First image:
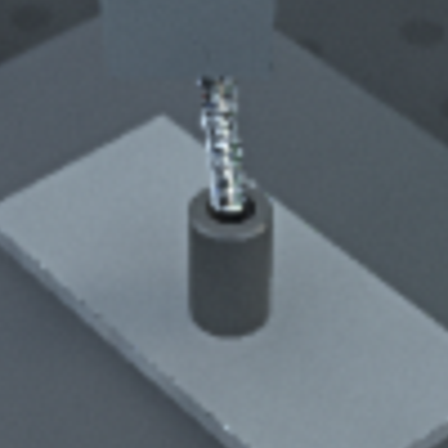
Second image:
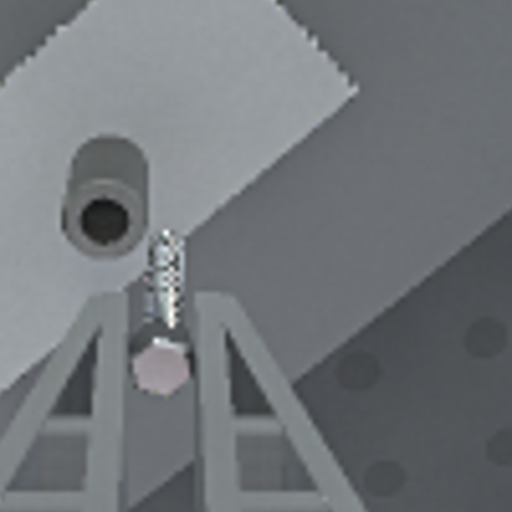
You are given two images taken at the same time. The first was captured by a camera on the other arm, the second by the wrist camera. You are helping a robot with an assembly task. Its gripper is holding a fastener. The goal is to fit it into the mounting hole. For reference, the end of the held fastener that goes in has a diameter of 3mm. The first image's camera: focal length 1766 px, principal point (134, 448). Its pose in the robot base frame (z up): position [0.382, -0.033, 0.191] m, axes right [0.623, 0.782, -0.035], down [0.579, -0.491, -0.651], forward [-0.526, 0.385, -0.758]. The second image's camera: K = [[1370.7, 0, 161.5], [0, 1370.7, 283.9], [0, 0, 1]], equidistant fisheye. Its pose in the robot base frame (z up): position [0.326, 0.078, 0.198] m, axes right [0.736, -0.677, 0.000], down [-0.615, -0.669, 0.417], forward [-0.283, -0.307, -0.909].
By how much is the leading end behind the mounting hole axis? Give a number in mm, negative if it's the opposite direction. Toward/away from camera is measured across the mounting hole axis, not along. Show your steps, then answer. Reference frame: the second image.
The second image: leading end at (165, 245), mounting hole at (104, 221)
The first image: leading end at (229, 202), mounting hole at (230, 207)
Let g be the gap along the axis, d the offset away from the second image's camera, and s the offset to the right in the second image
s ≈ 5.6 mm
In the second image it looks 1.5 mm out along the axis: 0.38 g + 0.92 d - 0.05 s = 1.5
In the first image it looks 0.5 mm out along the axis: 0.75 g + 0.05 d - 0.66 s = 0.5
Solving: g = 5.6 mm, d = -0.4 mm
Answer: -0.4
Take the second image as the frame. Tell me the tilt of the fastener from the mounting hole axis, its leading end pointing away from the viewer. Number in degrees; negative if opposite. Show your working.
Leading end at (165, 245)
20 mm back along its center line: (161, 368)
If it were straight, that would be at (166, 350)
The difference has a component of 18.9 px away from the viewer
At about 11.84 px/mm, that's 18.9 / 11.84 = 1.6 mm
Its rear end leans asin(1.6 / 20) = 5° that way, so its leading end points toward the viewer
Answer: -5
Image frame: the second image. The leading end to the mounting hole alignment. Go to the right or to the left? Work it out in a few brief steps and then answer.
Leading end at (165, 245), mounting hole at (104, 221)
Gap along the axis ≈ 5.6 mm
Pushed straight in, it lands at (165, 221)
Its miss has a component of 60.9 px to the right
Scale that way ≈ 10.94 px/mm
Offset = 60.9 / 10.94 = 5.6 mm
Answer: Left
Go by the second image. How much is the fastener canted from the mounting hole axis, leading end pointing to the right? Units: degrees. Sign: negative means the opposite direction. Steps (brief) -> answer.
Leading end at (165, 245)
20 mm back along its center line: (161, 368)
If it were straight, that would be at (166, 350)
The difference has a component of 4.0 px to the left
At about 13.38 px/mm, that's 4.0 / 13.38 = 0.3 mm
Its rear end leans asin(0.3 / 20) = 1° that way, so its leading end points to the right
Answer: 1
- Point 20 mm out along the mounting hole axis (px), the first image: (232, 26)
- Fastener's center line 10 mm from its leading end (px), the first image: (220, 110)
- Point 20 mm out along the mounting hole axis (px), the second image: (94, 317)
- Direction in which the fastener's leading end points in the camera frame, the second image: [0.02, -0.49, 0.87]
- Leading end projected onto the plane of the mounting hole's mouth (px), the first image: (229, 249)
